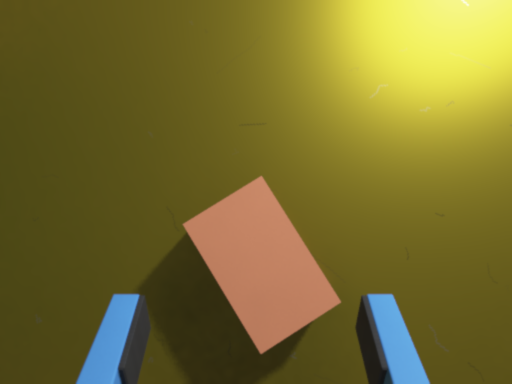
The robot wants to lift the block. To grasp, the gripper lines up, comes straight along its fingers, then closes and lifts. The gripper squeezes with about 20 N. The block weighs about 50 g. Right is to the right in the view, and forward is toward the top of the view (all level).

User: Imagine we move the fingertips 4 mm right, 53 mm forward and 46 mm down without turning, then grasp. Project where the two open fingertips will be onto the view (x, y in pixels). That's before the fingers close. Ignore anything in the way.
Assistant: (187, 167) and (338, 167)

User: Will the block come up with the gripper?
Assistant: No

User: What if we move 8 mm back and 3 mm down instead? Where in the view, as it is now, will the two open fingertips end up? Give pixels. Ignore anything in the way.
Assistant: (149, 337) and (356, 337)
